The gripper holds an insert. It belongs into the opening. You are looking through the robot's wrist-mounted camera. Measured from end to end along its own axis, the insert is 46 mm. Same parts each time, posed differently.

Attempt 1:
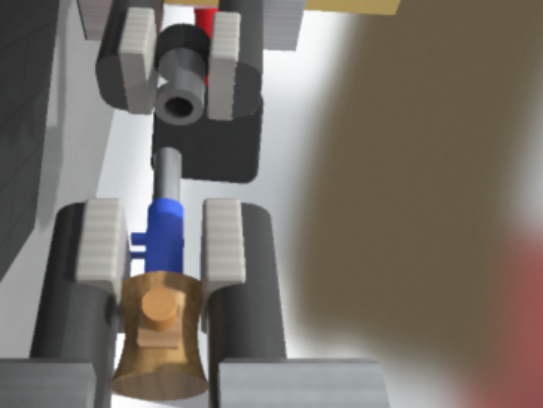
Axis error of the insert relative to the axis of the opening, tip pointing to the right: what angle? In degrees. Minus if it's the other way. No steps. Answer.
-3
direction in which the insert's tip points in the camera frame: [-0.01, -0.76, 0.65]

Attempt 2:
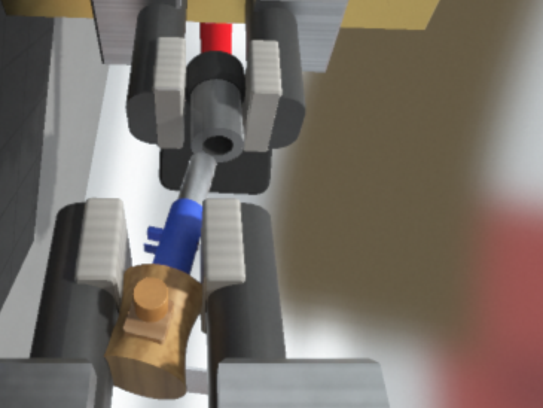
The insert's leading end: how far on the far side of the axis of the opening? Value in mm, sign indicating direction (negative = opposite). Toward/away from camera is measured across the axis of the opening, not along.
0.9
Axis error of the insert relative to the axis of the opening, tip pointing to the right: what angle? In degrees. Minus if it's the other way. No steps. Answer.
13
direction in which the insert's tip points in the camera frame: [0.23, -0.70, 0.67]

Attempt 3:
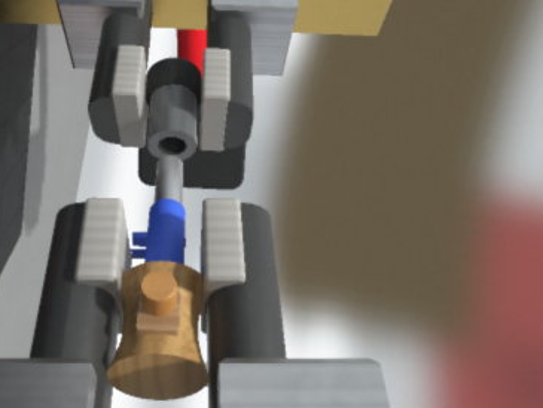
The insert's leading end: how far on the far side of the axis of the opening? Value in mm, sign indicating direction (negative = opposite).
-5.4
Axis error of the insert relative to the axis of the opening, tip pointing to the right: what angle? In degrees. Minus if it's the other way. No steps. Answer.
1
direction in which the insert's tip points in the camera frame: [0.01, -0.67, 0.75]

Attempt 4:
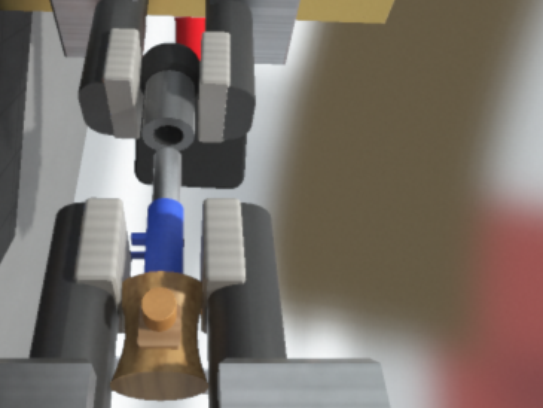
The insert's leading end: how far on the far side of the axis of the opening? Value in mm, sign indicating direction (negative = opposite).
0.0
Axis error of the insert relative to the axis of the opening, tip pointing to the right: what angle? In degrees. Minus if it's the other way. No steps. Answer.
0
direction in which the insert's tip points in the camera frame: [-0.01, -0.76, 0.65]

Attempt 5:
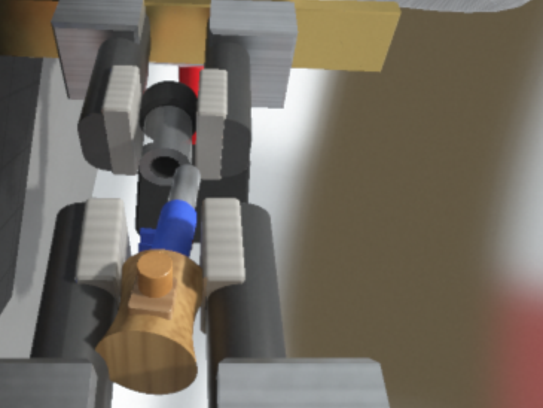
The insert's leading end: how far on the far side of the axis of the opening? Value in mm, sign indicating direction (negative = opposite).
0.1
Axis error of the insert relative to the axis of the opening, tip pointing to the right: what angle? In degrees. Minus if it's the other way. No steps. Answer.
7
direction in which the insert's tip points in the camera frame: [0.12, -0.55, 0.82]

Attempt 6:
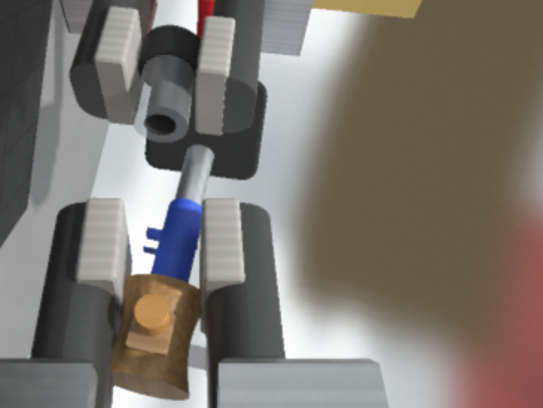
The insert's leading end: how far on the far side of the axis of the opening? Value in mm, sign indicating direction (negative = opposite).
4.3
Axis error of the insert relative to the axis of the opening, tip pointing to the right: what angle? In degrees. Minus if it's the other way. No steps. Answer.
6
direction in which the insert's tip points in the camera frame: [0.21, -0.79, 0.57]

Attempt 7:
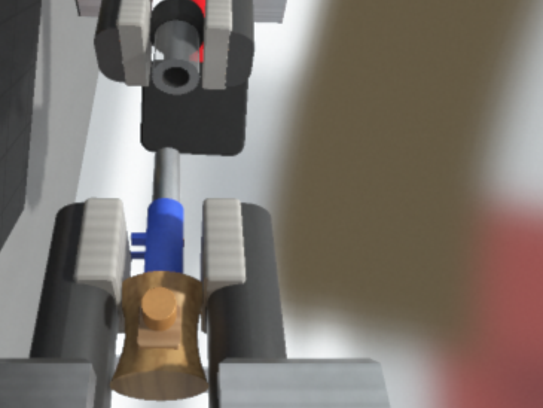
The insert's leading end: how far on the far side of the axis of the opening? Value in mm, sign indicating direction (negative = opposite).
0.1
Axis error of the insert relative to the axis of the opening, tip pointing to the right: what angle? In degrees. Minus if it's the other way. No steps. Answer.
0
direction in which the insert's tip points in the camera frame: [-0.01, -0.76, 0.65]

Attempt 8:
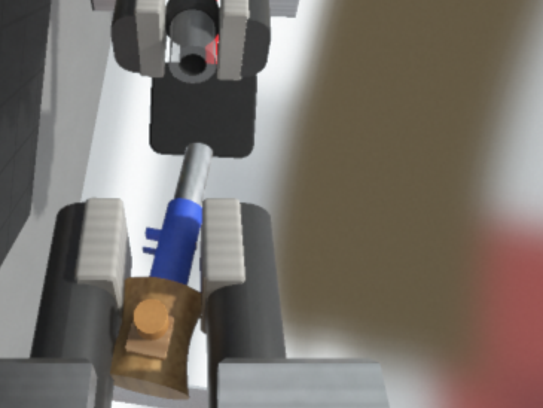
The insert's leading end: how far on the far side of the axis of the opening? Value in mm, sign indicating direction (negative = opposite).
0.6
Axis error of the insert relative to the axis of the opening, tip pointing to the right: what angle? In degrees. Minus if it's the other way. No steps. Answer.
12
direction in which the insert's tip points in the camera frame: [0.20, -0.82, 0.53]
